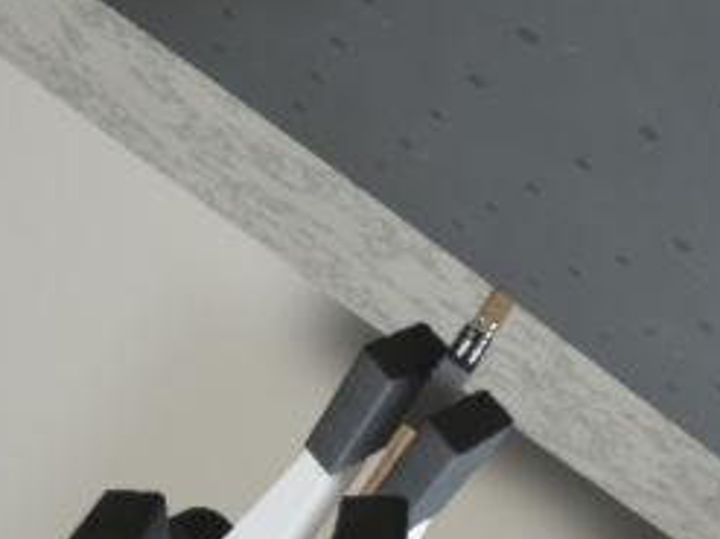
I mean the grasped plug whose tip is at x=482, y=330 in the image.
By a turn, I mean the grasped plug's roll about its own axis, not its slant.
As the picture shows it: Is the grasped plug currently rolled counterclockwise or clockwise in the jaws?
counterclockwise
